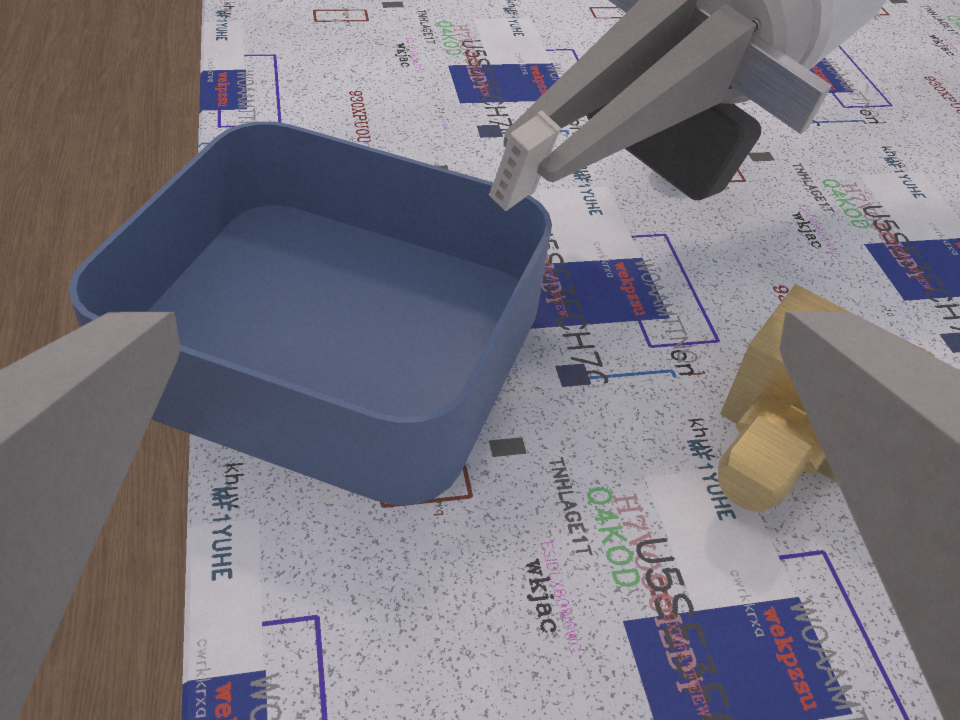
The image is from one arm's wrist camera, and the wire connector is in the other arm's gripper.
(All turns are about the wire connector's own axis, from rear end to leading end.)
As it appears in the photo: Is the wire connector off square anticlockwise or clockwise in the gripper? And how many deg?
clockwise, 7°

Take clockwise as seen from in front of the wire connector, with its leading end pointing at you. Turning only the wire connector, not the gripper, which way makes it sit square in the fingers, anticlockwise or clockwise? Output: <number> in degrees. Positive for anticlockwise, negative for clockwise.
7

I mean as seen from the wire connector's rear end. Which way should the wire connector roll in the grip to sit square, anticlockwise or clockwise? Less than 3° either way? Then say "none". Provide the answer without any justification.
clockwise

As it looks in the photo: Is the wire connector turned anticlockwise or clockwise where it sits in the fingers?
clockwise
